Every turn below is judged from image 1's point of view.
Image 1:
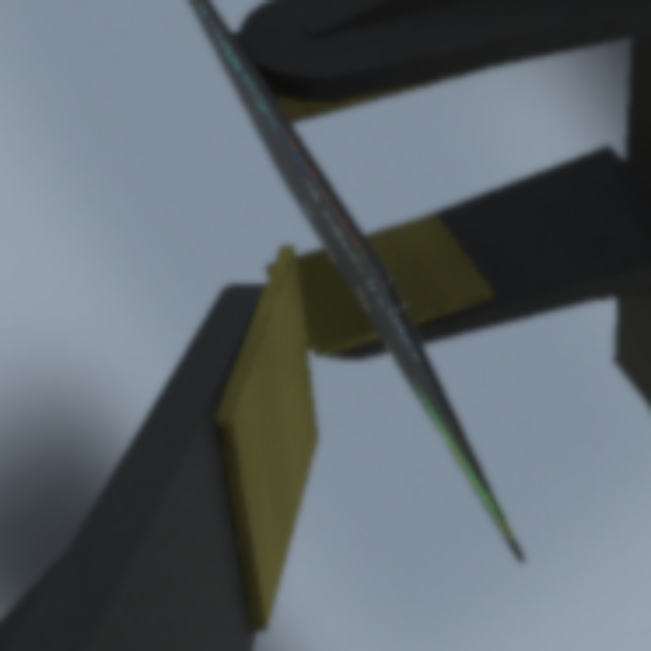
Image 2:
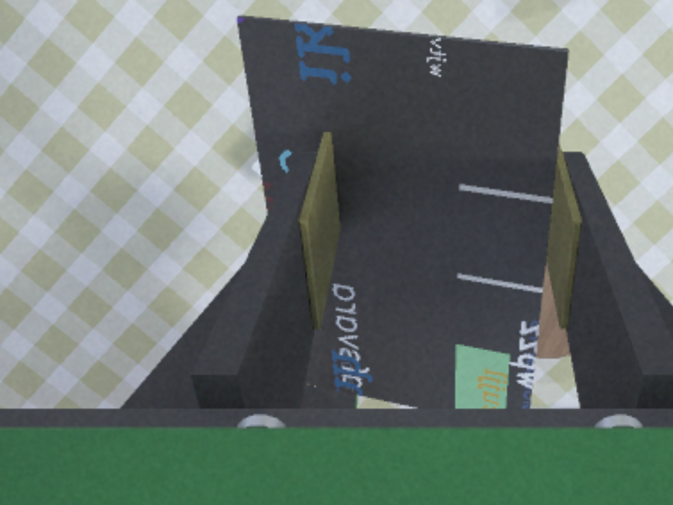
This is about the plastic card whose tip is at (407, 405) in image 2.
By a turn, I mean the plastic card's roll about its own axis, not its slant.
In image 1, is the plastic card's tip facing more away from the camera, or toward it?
toward
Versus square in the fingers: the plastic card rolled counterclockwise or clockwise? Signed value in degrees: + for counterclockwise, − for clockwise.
+15
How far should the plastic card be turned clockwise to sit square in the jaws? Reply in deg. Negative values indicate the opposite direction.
+15
